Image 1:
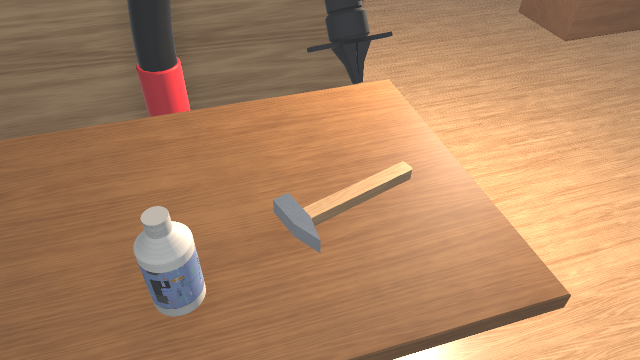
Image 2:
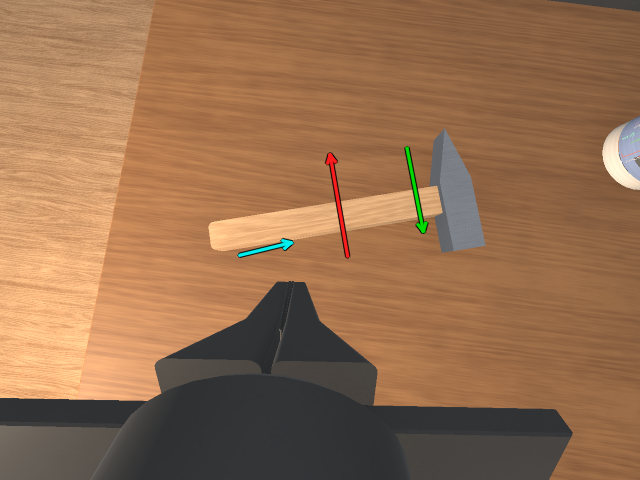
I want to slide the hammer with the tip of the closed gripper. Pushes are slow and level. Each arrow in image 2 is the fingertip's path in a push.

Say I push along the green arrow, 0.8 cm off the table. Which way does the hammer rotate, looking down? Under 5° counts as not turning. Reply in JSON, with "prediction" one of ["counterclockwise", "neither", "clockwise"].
{"prediction": "counterclockwise"}
